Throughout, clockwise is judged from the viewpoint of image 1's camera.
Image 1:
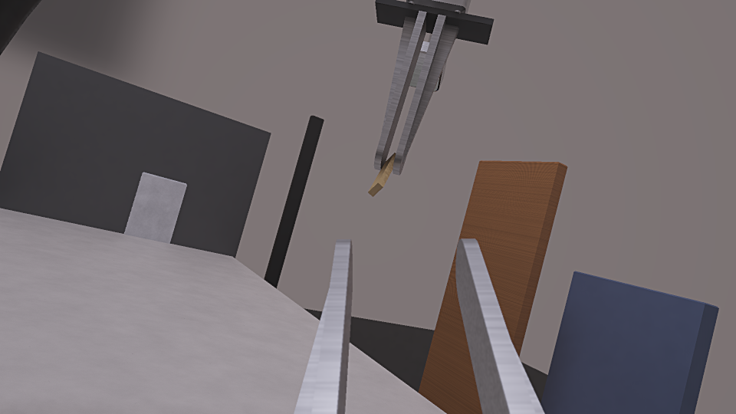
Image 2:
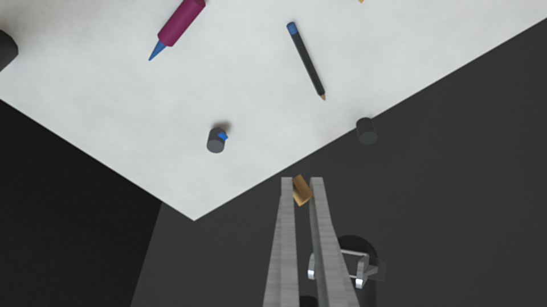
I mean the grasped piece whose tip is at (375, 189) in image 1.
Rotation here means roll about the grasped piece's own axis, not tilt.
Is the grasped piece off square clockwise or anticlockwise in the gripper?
Clockwise
